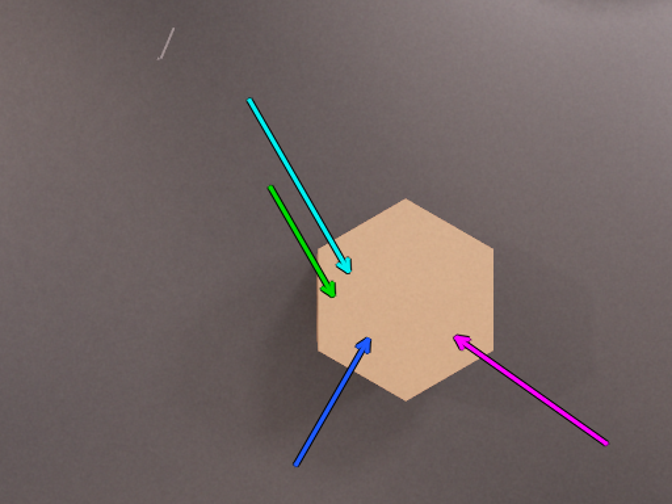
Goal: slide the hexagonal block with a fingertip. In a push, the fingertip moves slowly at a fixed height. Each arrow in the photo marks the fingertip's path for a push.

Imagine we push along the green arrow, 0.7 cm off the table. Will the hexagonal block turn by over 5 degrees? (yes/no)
yes

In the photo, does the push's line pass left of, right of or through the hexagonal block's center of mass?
Left of it

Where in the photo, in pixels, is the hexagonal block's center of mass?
(396, 298)

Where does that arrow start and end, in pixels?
From (270, 187) to (332, 294)
